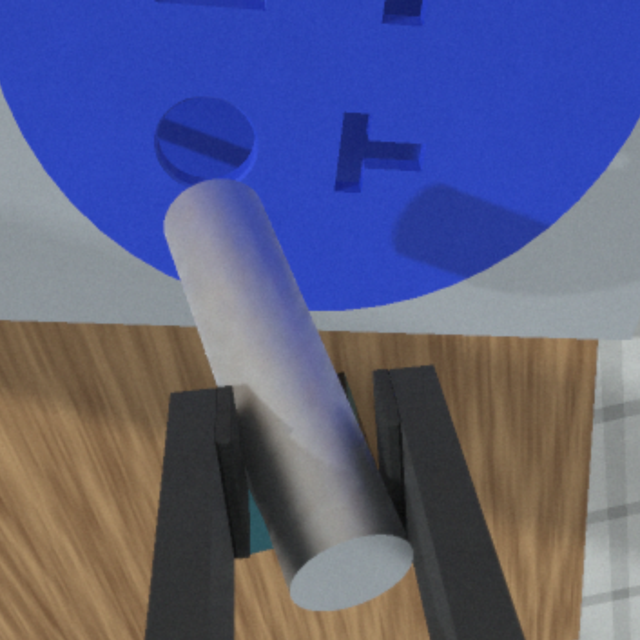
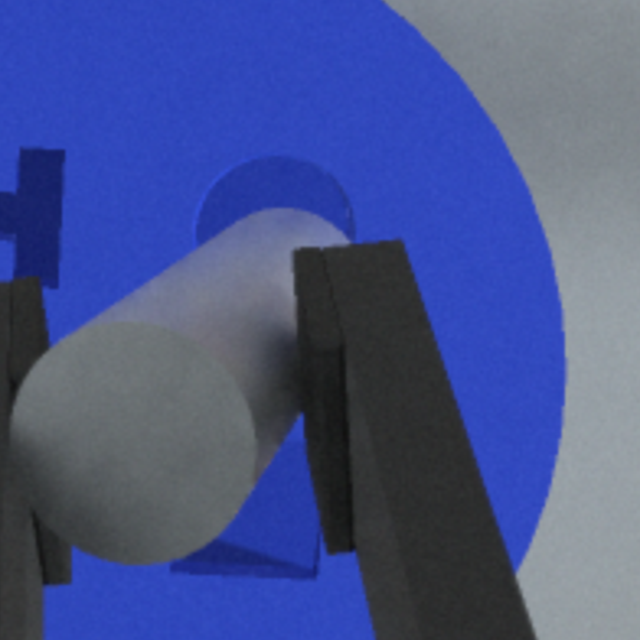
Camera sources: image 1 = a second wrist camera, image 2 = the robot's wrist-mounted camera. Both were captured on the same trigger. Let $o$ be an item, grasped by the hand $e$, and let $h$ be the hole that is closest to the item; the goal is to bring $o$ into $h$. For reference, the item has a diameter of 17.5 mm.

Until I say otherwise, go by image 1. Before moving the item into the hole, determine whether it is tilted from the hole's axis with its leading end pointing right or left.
left
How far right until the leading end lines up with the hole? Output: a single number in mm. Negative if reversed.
-1.0
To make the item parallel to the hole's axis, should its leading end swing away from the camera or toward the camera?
away
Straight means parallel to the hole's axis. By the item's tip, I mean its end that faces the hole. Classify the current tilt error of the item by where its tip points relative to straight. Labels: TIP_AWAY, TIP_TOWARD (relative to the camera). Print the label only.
TIP_TOWARD
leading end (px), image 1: [214, 221]
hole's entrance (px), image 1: [206, 145]
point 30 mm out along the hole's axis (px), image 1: [208, 237]
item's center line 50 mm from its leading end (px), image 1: [300, 441]
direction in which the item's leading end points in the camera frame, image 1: [-0.32, -0.77, 0.55]
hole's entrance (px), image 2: [274, 233]
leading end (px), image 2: [283, 290]
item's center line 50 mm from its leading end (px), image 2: [195, 380]
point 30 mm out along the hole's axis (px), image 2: [297, 301]
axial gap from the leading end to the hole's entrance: 25.3 mm
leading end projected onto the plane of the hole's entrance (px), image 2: [265, 234]
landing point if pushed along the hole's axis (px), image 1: [211, 144]
